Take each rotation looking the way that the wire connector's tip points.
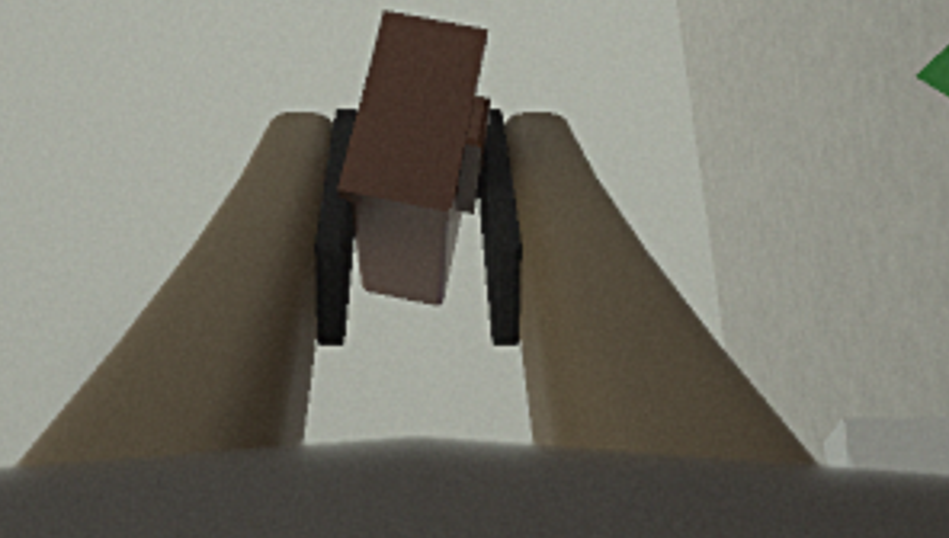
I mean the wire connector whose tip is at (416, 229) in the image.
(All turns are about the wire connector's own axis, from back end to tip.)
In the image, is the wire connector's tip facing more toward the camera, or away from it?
away

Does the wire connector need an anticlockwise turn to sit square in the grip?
yes
